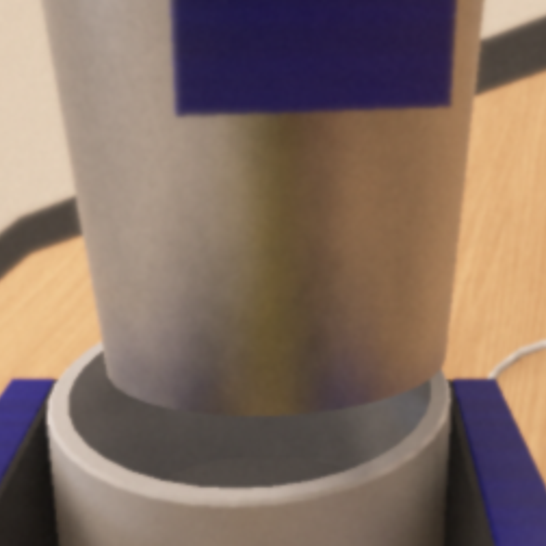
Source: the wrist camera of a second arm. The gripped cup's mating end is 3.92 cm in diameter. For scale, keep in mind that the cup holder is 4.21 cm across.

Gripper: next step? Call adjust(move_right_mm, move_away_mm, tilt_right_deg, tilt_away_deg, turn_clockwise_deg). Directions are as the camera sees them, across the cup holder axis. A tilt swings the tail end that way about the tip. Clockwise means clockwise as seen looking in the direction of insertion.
adjust(-3.1, -0.3, 1, -9, 0)
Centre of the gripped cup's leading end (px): x=278, y=353
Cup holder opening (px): x=252, y=380
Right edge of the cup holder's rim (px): x=428, y=374
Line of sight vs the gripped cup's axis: 73 deg
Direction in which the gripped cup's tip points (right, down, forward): [0.03, 0.99, 0.10]
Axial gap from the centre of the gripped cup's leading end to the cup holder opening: 3.3 mm
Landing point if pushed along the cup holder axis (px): x=278, y=378
